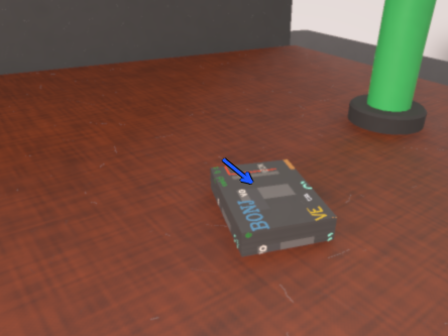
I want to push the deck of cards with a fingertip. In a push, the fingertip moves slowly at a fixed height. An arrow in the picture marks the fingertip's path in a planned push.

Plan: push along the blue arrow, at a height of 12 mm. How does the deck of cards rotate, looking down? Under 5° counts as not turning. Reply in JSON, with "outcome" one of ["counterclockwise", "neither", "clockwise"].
{"outcome": "neither"}
